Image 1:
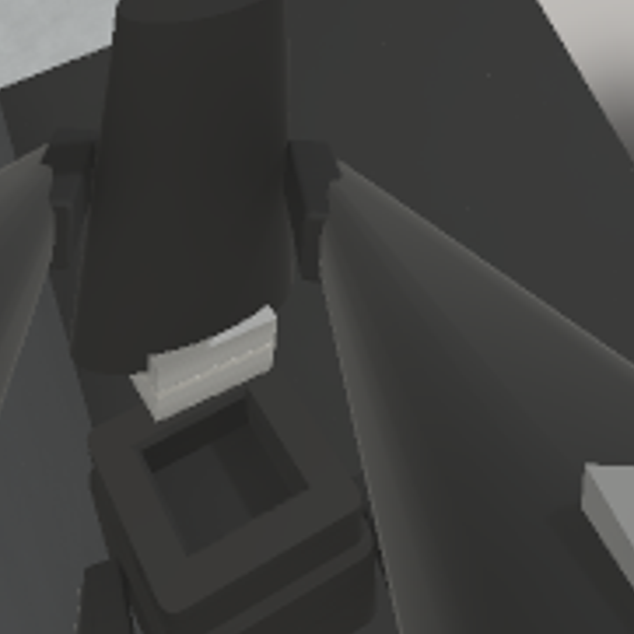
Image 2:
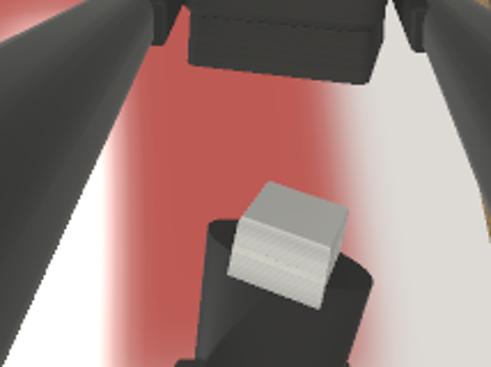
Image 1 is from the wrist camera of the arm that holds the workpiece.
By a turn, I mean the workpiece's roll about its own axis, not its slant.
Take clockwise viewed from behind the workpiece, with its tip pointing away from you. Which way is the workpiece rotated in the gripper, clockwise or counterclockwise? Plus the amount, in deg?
counterclockwise, 31°
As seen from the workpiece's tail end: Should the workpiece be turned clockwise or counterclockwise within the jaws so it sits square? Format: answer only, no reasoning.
clockwise
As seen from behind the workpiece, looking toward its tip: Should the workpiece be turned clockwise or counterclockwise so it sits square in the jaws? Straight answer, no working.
clockwise
